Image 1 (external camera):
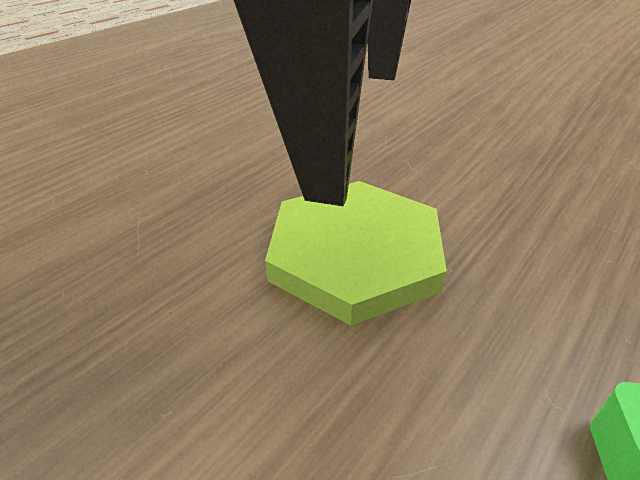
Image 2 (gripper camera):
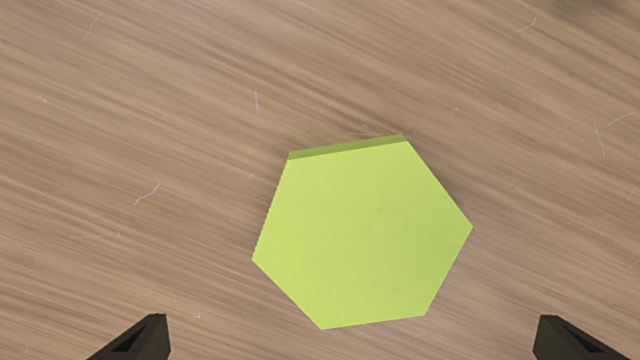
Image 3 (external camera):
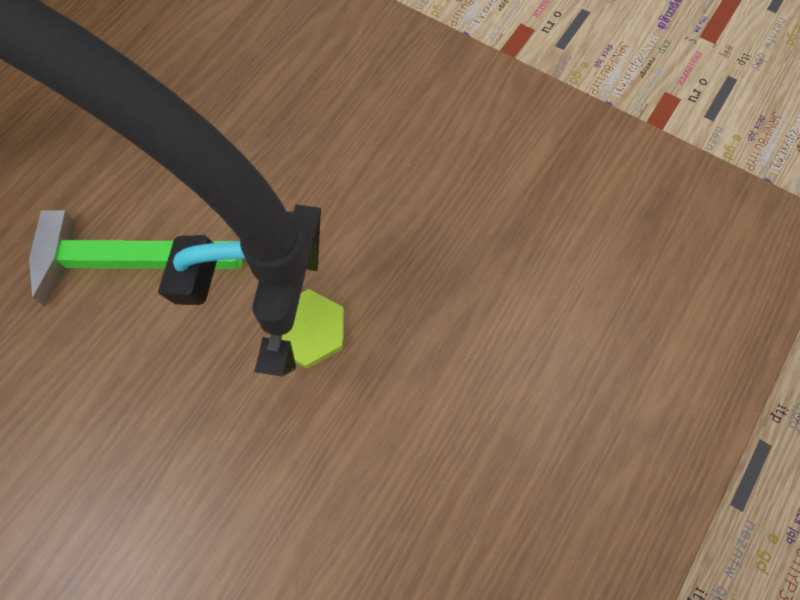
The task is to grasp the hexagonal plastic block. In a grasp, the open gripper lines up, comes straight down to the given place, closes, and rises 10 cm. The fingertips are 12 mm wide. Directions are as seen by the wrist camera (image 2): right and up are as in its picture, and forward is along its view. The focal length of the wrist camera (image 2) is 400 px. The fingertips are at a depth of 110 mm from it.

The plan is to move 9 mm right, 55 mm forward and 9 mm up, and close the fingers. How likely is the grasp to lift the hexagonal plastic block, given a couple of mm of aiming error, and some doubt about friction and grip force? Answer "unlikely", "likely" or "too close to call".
too close to call

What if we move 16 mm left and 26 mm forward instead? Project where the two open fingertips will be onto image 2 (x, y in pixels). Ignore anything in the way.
(151, 302) and (448, 303)

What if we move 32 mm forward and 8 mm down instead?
(202, 321) and (486, 322)
